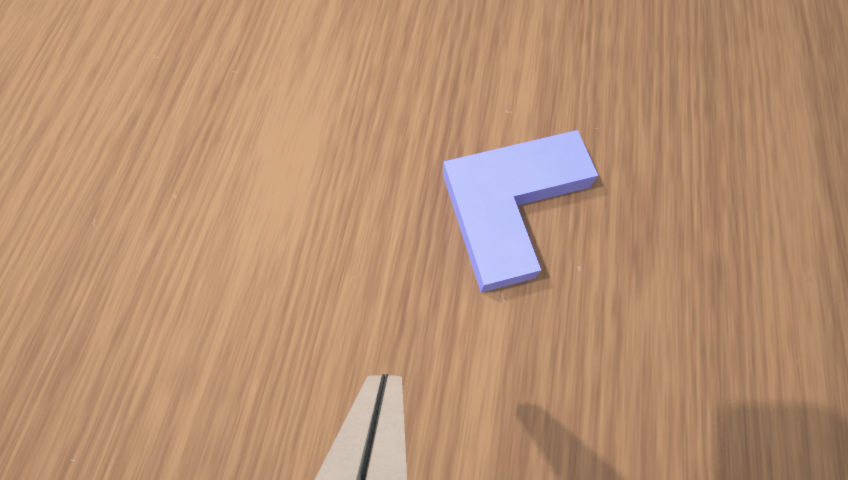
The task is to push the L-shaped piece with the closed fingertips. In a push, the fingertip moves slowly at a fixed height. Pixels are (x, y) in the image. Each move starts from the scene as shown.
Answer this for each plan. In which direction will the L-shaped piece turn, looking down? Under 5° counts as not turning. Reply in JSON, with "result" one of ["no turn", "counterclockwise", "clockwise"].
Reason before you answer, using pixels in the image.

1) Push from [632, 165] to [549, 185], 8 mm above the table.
Center of mass: [511, 198]
Looking along the push, its line passes 1 mm right of the center of mass.
That leaves almost no lever to turn it.
Answer: {"result": "no turn"}

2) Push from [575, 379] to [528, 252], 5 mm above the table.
Center of mass: [511, 198]
Looking along the push, its line passes 1 mm left of the center of mass.
That leaves almost no lever to turn it.
Answer: {"result": "no turn"}

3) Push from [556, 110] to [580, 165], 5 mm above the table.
Center of mass: [511, 198]
Looking along the push, its line passes 41 mm left of the center of mass.
Pushing on the left turns it clockwise.
Answer: {"result": "clockwise"}

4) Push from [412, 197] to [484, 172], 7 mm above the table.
Center of mass: [511, 198]
Looking along the push, its line passes 18 mm left of the center of mass.
Pushing on the left turns it clockwise.
Answer: {"result": "clockwise"}

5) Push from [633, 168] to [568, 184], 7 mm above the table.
Center of mass: [511, 198]
Looking along the push, its line passes 1 mm left of the center of mass.
That leaves almost no lever to turn it.
Answer: {"result": "no turn"}

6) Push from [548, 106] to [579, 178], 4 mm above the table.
Center of mass: [511, 198]
Looking along the push, its line passes 38 mm left of the center of mass.
Pushing on the left turns it clockwise.
Answer: {"result": "clockwise"}

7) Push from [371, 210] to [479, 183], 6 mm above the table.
Center of mass: [511, 198]
Looking along the push, its line passes 12 mm left of the center of mass.
Pushing on the left turns it clockwise.
Answer: {"result": "clockwise"}

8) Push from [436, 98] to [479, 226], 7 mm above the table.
Center of mass: [511, 198]
Looking along the push, its line passes 20 mm right of the center of mass.
Pushing on the right turns it counterclockwise.
Answer: {"result": "counterclockwise"}
